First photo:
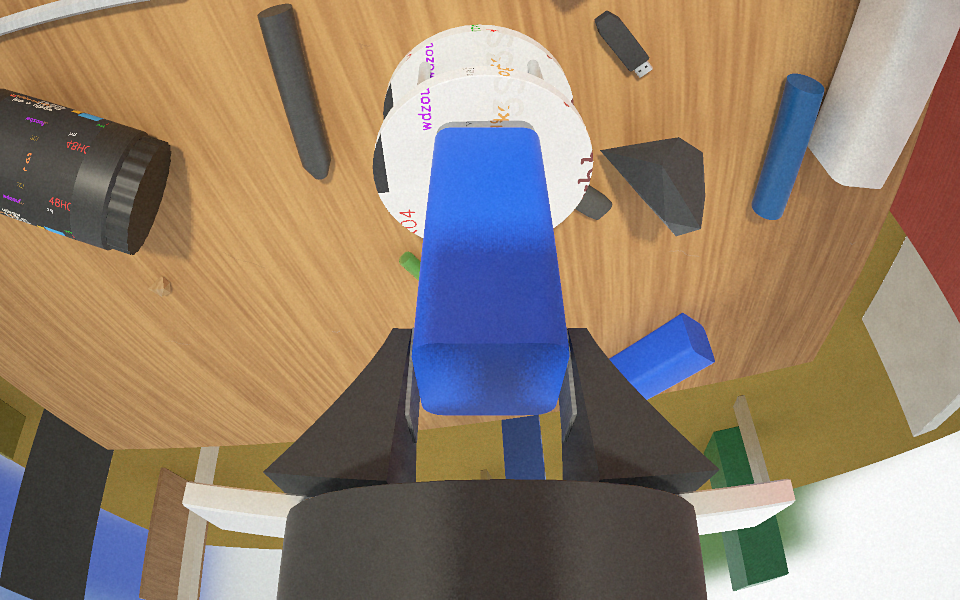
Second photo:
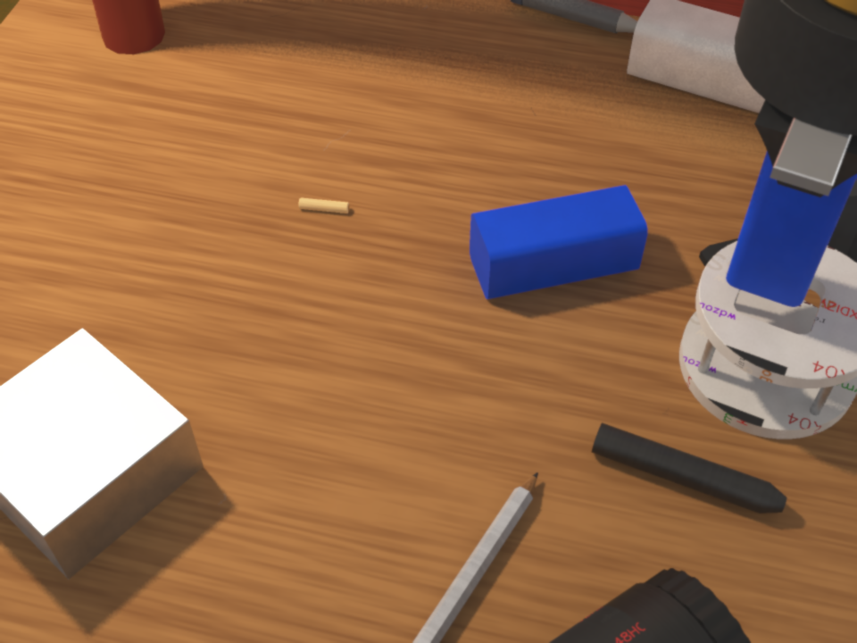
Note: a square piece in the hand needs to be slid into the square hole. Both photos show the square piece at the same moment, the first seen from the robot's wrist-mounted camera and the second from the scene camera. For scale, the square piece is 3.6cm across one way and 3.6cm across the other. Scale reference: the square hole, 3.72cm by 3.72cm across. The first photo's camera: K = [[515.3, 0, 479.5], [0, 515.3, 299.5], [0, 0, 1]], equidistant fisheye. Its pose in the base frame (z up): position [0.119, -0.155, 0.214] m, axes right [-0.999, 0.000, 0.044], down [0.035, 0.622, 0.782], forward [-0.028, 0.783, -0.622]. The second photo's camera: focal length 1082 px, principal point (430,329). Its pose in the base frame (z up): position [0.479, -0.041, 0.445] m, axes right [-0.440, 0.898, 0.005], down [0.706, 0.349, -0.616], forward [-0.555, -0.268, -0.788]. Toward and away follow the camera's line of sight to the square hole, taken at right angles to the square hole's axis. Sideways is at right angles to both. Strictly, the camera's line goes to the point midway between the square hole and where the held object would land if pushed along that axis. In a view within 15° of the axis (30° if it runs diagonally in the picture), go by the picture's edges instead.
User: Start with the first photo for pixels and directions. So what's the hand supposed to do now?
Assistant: Tilt the square piece's back end 3° to the right, pivoting on its tip. Shift the square piece 8.0 mm away from the viewer. Then push it straight in.
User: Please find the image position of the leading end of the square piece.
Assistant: (486,169)
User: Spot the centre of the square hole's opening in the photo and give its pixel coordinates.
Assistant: (485,161)
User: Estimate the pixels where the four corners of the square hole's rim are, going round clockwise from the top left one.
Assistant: (435,122), (536,120), (529,196), (440,198)
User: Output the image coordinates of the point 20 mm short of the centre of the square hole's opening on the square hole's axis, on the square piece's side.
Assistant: (488,193)
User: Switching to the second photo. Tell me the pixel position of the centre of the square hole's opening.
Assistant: (779,296)
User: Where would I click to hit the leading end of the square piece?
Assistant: (771,269)
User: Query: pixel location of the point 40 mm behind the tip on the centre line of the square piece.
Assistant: (793,211)
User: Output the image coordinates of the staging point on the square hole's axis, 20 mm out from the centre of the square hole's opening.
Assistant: (791,268)
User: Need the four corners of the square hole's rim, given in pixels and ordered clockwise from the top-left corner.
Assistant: (752,257), (828,283), (809,338), (730,310)
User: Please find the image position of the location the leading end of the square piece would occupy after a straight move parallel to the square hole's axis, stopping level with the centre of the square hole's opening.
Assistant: (763,291)
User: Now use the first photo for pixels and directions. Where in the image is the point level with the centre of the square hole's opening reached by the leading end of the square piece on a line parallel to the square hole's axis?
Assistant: (484,144)
